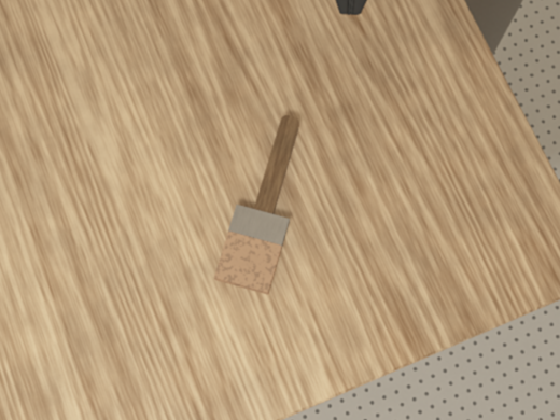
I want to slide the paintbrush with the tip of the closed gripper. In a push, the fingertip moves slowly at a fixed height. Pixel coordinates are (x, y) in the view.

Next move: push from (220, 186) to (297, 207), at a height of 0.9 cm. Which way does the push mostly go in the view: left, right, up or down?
right

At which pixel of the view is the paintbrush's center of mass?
(261, 217)

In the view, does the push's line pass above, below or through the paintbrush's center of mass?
Above it

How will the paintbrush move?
It slides, and turns clockwise by about 35° (seen from above).
